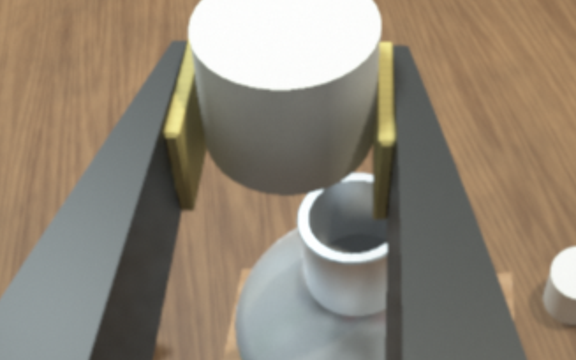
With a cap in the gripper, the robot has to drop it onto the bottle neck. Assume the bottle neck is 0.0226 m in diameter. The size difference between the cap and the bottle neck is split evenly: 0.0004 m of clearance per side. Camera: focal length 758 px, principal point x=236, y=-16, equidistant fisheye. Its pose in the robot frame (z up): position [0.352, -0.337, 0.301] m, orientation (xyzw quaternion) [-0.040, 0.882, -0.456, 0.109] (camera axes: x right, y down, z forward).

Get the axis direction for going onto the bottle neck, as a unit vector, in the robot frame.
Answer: [0.00, 0.00, -1.00]
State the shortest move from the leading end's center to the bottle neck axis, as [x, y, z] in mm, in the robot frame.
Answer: [-8.4, -7.7, 0.0]
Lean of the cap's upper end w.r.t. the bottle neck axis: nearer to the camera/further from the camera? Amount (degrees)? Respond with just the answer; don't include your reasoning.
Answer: Nearer, 1°
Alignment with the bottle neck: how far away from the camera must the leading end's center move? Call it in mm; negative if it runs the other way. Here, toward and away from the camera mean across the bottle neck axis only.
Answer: 6.1
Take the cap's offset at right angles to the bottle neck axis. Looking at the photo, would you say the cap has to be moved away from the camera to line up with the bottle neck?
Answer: Yes
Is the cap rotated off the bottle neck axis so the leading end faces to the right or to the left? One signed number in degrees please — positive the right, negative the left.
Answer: -4
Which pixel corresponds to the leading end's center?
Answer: x=289, y=130
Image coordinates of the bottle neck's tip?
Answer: x=354, y=215
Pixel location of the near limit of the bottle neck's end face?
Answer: x=360, y=260
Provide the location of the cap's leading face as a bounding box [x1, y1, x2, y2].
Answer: [205, 73, 373, 196]
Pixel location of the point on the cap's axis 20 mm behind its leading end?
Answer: x=285, y=34
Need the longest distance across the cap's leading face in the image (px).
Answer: 168 px
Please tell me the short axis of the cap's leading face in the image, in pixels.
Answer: 122 px
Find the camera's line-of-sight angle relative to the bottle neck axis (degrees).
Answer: 37°
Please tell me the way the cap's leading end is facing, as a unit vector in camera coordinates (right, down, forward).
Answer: [0.08, 0.81, 0.58]
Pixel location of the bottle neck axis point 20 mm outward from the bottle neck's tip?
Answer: x=349, y=147
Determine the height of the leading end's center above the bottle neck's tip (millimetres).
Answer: 32.3 mm
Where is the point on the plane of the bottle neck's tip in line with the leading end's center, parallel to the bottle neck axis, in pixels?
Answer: x=307, y=246
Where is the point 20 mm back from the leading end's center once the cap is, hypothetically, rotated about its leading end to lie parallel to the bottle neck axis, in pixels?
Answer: x=274, y=33
